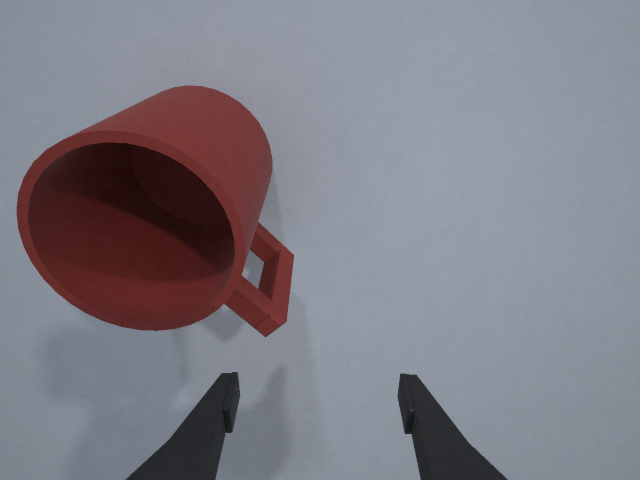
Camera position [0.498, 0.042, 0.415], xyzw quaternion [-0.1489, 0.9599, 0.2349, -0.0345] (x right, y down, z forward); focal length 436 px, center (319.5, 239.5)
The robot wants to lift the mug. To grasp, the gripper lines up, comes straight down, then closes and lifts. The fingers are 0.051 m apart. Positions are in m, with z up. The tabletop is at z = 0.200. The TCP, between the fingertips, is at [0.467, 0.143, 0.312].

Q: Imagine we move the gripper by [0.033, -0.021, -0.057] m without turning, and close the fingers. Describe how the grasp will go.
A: It's held firmly, and lifts cleanly.

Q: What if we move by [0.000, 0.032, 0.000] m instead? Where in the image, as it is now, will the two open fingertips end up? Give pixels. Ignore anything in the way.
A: [219, 445] and [364, 447]

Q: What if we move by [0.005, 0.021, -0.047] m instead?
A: [235, 333] and [352, 333]

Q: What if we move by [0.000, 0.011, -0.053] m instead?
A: [253, 311] and [370, 312]

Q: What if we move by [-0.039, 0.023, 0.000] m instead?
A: [332, 452] and [475, 453]

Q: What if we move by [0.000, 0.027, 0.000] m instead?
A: [222, 437] and [368, 439]

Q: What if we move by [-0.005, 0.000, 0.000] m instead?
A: [254, 386] and [413, 388]

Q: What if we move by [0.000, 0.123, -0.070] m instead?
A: [213, 439] and [300, 440]
